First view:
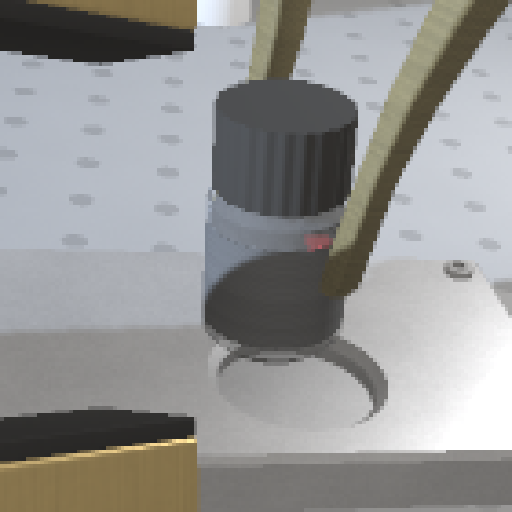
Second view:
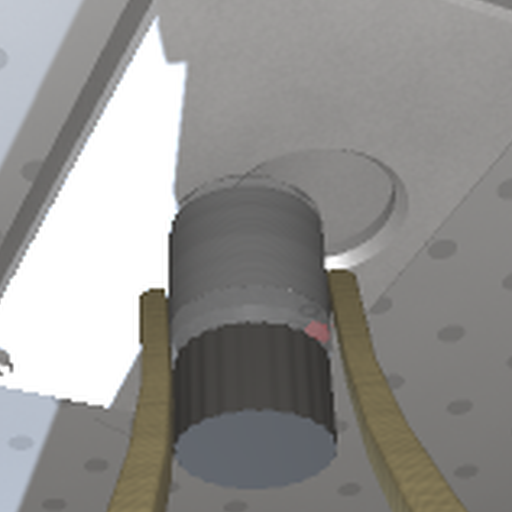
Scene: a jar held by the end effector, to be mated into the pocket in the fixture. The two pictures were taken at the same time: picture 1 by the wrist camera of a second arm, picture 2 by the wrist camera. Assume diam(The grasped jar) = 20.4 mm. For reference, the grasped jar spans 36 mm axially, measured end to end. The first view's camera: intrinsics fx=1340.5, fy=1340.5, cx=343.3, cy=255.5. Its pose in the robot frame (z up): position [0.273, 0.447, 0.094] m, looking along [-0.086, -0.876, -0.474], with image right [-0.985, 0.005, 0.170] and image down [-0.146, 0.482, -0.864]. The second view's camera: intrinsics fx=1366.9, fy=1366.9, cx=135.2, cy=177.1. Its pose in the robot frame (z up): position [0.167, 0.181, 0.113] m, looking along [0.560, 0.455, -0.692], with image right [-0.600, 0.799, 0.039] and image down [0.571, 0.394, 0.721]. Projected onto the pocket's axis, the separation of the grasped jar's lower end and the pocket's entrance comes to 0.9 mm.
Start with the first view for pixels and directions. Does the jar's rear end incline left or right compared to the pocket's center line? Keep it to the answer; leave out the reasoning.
left

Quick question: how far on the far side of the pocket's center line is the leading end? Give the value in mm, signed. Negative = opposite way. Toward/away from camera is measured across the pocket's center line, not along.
+8

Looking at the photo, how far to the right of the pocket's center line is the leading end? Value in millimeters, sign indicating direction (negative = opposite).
-5

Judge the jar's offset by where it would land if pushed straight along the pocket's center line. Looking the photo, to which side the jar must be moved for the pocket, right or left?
Right
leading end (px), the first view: (271, 332)
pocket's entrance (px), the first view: (298, 375)
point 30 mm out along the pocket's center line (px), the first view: (333, 187)
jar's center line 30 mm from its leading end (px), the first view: (284, 146)
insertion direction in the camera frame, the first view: [-0.17, 0.86, 0.47]
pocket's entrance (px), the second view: (313, 215)
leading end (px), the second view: (244, 213)
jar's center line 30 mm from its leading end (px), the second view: (253, 406)
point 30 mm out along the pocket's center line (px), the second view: (345, 397)
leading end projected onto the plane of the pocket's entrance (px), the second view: (244, 208)
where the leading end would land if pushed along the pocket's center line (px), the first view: (270, 337)
